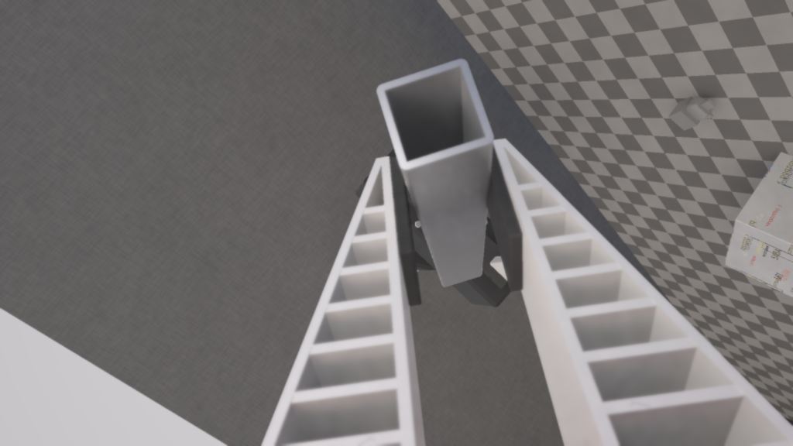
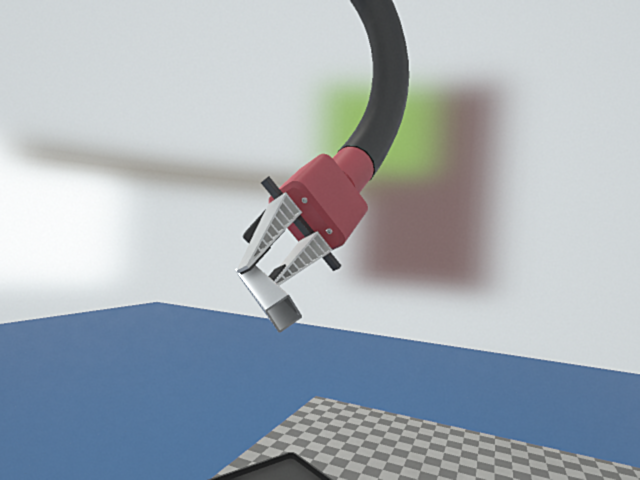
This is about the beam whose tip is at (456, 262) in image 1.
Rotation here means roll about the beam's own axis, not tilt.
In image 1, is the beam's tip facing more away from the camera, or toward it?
Away
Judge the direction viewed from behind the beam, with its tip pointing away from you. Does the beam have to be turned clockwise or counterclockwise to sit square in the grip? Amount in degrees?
8.6 degrees clockwise
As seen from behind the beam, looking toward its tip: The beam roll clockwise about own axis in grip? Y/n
No
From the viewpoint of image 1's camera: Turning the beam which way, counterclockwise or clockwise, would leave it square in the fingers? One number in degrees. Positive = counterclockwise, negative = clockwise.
-8.6
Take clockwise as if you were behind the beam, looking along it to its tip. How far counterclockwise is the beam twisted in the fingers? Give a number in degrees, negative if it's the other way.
8.6
